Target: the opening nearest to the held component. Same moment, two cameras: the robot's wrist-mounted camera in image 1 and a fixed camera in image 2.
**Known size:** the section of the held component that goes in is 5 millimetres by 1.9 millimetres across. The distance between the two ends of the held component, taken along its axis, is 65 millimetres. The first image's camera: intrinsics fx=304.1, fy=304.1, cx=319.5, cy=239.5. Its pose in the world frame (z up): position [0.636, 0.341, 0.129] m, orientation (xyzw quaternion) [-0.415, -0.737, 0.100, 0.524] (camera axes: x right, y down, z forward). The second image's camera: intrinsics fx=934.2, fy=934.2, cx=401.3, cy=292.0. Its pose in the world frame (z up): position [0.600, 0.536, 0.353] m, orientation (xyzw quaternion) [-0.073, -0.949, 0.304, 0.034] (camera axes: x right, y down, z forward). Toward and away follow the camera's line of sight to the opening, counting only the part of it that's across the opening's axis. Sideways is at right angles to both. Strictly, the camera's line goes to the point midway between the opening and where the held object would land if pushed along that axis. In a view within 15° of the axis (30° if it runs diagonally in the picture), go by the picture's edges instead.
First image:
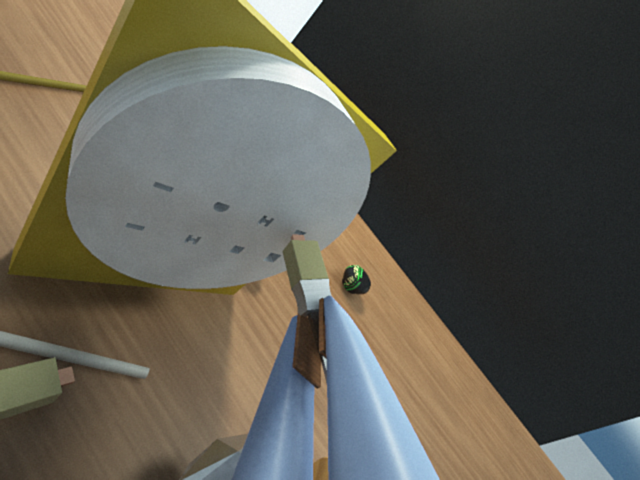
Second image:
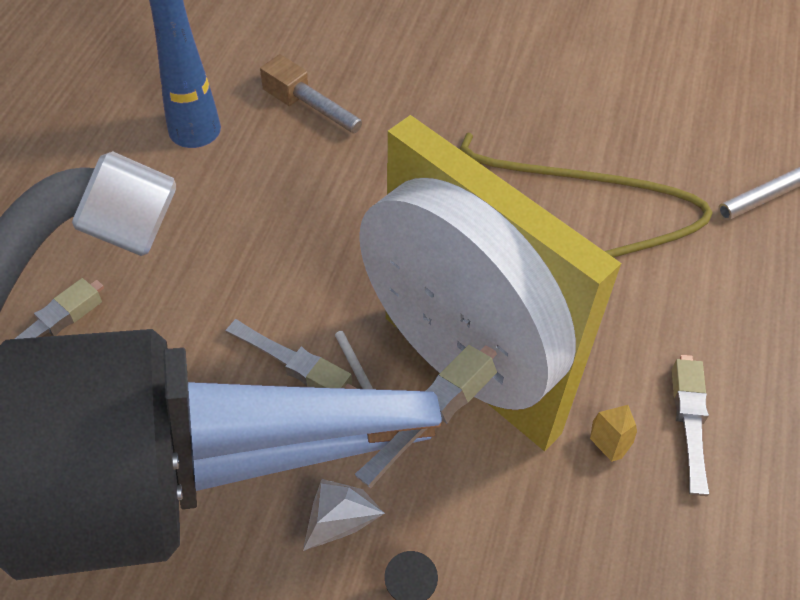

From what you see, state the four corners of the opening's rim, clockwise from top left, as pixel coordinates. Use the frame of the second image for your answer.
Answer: (497, 344), (508, 353), (507, 356), (496, 347)
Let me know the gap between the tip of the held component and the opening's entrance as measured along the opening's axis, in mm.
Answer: 3 mm
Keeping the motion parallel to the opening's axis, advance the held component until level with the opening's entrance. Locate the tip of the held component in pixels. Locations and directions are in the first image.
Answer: (295, 230)
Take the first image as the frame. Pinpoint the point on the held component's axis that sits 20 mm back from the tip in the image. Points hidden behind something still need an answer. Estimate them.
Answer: (309, 283)
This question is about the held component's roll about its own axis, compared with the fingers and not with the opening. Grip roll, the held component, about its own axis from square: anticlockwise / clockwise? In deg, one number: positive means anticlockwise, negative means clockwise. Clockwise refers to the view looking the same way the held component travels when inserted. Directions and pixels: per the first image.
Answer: 31
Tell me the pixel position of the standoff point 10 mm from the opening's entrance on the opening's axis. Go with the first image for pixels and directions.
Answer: (307, 253)
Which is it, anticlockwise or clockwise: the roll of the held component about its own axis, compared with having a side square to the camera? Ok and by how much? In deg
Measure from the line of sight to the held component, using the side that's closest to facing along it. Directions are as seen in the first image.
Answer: Unclear from this view: somewhere between 44° clockwise and 10° clockwise. A closer look or another angle would help.
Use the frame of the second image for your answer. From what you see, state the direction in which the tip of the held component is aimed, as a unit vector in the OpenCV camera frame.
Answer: [0.69, -0.65, 0.33]
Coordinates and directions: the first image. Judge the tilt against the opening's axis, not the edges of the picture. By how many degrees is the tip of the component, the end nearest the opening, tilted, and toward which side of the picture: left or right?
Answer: 5° to the right
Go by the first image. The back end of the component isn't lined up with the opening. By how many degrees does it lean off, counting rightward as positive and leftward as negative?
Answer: -5°
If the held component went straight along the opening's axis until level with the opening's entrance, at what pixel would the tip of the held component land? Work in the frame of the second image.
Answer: (496, 345)
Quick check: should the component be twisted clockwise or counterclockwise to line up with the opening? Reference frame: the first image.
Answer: clockwise
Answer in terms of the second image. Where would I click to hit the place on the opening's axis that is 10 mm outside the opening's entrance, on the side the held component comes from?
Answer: (483, 367)
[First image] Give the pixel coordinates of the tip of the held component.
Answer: (297, 236)
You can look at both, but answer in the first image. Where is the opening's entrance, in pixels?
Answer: (300, 232)
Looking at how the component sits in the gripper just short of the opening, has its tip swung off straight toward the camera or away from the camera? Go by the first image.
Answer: Its tip has swung 5° toward the camera.
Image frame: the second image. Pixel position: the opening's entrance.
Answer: (502, 350)
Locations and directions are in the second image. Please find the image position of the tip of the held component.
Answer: (491, 349)
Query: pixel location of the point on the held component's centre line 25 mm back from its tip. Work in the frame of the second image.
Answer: (444, 398)
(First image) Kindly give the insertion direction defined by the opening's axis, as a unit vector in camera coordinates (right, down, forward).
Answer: [-0.34, -0.78, 0.52]
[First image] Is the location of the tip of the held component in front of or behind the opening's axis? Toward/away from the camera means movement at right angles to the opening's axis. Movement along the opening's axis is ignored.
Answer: in front
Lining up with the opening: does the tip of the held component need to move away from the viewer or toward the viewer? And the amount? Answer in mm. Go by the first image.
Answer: away, 3 mm
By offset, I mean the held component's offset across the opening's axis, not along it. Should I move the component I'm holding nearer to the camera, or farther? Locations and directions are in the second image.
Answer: I should move it nearer.
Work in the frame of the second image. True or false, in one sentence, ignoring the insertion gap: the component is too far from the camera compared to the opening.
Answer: True, it is too far from the camera.
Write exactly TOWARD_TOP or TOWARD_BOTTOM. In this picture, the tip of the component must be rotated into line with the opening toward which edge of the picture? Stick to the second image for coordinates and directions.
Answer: TOWARD_BOTTOM
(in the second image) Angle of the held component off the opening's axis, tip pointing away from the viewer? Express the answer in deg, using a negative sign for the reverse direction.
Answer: -6
